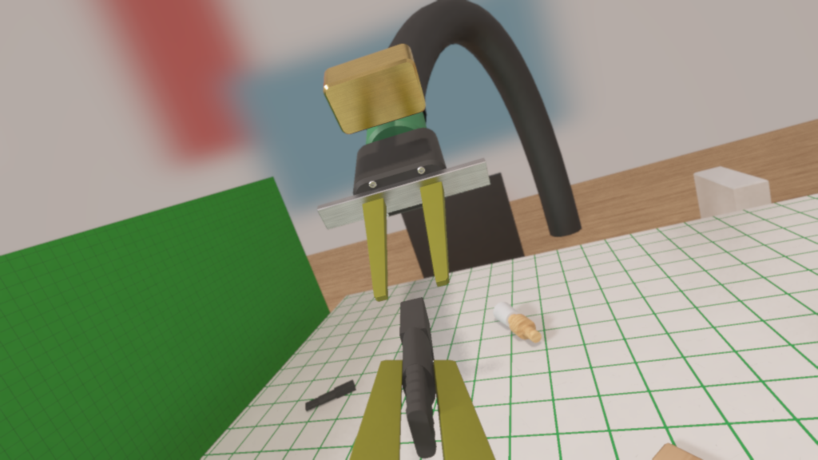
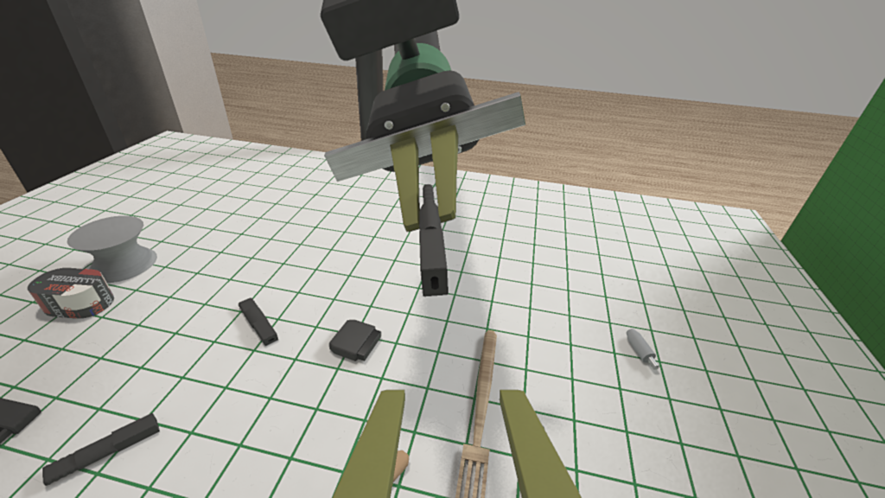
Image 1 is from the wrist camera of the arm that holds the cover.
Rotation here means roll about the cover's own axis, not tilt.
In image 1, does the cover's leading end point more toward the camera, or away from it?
away

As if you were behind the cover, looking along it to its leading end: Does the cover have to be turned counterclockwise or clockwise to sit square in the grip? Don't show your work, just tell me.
clockwise
